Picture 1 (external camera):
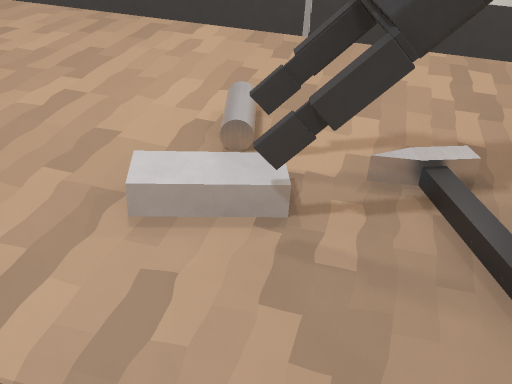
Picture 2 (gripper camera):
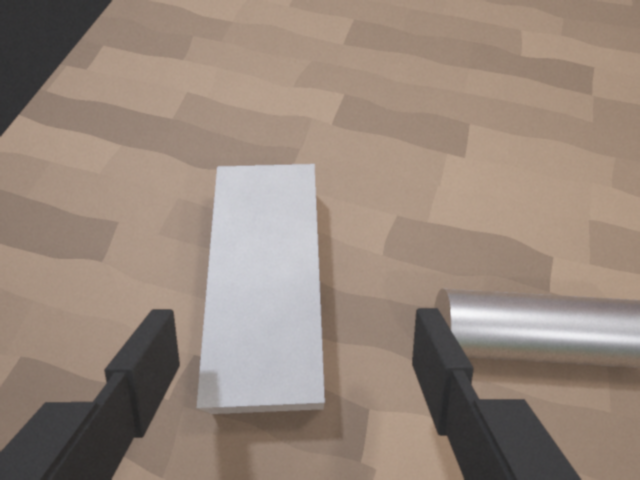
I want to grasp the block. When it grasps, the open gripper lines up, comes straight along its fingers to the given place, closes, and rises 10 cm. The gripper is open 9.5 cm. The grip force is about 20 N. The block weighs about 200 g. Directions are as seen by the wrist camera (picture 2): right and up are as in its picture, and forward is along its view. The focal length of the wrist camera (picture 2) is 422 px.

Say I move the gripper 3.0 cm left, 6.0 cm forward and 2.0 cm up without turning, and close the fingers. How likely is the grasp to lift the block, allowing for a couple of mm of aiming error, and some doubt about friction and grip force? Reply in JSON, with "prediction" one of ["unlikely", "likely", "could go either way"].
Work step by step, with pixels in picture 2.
Open fingertips: (160, 275) and (334, 274)
Their height above the table: 1.5 cm
Way in: clear.
The fingers overlap it by 3.4 cm from their tips.
Width at the pads: 5.5 cm
Once gripped, the pads press on it head-on.
Weight: about 200 g
Center of mass: (266, 280)
The pads can hold that.
Answer: {"prediction": "likely"}

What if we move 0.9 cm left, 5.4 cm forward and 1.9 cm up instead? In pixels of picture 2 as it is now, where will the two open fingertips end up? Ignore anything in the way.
(194, 279) and (373, 278)

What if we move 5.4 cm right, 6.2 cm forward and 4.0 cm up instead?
(314, 239) and (487, 239)

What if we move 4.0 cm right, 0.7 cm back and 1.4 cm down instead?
(274, 378) and (519, 377)

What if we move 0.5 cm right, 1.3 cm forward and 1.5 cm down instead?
(200, 365) and (419, 363)
